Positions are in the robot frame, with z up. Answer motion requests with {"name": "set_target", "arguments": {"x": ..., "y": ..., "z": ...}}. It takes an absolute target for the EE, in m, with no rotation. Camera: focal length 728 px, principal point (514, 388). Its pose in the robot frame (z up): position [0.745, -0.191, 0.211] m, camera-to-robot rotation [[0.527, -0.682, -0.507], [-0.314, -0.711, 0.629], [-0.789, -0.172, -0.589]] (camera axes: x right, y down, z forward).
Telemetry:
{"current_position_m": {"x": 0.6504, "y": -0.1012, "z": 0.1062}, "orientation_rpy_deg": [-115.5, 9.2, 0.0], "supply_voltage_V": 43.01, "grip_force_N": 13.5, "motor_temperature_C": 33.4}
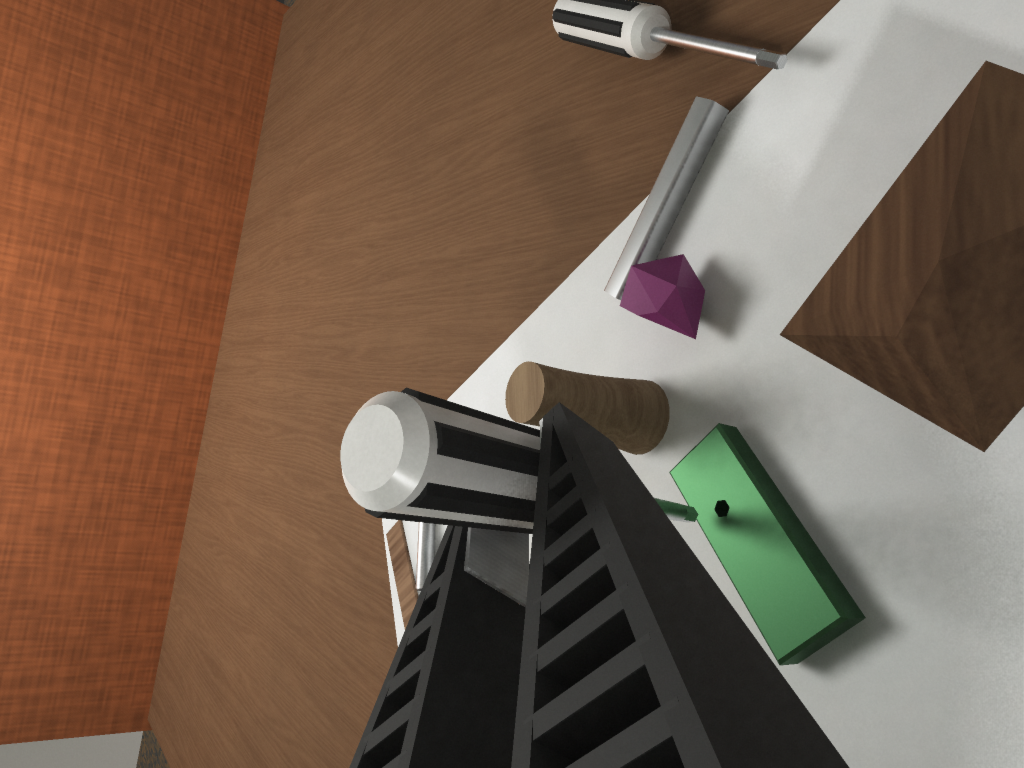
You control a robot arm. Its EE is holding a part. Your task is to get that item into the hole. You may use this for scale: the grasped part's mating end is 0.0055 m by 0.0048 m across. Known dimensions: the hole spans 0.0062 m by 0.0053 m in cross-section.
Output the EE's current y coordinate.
-0.1012 m
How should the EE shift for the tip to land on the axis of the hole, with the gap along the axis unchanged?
{"name": "set_target", "arguments": {"x": 0.6577, "y": -0.1034, "z": 0.1062}}
